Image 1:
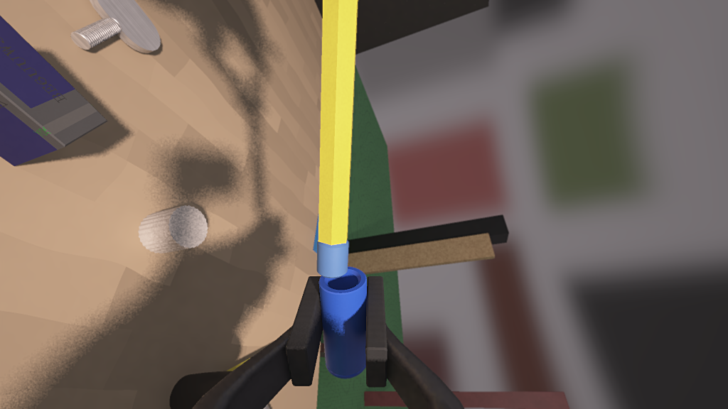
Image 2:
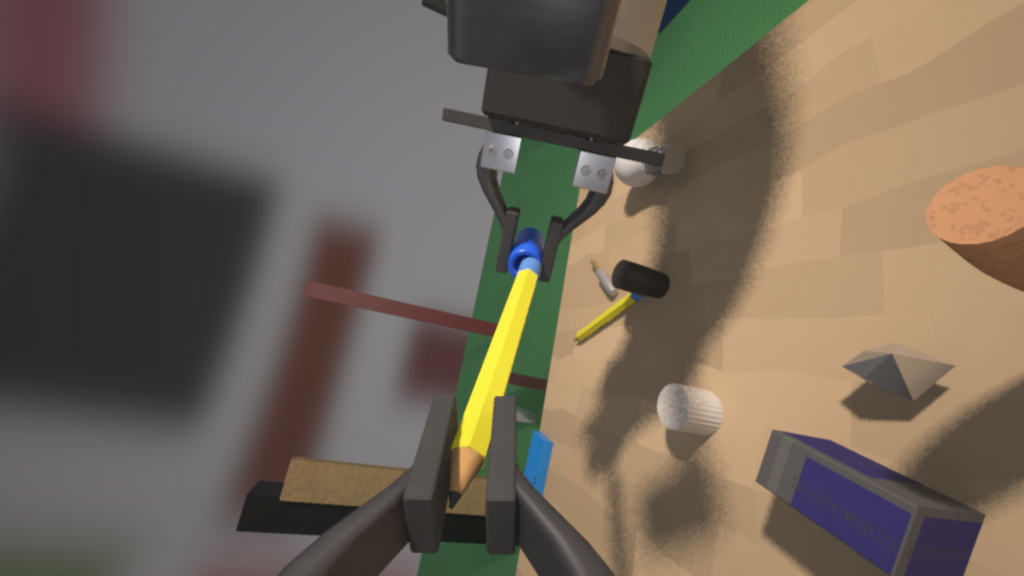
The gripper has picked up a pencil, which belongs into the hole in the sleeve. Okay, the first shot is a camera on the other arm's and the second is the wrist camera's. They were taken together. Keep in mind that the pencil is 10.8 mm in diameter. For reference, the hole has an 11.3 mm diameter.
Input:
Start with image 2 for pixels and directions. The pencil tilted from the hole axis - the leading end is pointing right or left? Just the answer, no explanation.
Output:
right
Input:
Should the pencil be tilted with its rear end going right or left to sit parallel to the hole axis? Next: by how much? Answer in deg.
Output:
right, 4°
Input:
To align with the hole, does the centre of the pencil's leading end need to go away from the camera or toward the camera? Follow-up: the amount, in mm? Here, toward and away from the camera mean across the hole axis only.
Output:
away, 2.6 mm
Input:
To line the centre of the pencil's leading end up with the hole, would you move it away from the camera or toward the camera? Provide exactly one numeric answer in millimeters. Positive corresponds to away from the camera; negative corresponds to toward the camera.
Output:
2.6
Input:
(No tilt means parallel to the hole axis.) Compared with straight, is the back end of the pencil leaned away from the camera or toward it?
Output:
Away from the camera
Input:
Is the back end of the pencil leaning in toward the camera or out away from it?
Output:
away
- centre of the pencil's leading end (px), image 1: [332, 272]
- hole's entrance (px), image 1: [342, 278]
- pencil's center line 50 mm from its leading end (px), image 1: [336, 126]
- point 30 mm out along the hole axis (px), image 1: [339, 201]
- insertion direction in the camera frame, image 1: [0.02, 0.95, 0.33]
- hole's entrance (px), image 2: [524, 266]
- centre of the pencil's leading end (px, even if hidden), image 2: [531, 266]
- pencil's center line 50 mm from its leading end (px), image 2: [511, 324]
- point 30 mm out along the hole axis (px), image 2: [518, 291]
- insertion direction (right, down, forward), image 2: [0.11, -0.44, 0.89]
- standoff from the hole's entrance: 4.5 mm
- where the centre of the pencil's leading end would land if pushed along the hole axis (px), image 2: [531, 262]
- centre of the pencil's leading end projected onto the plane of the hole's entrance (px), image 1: [332, 282]
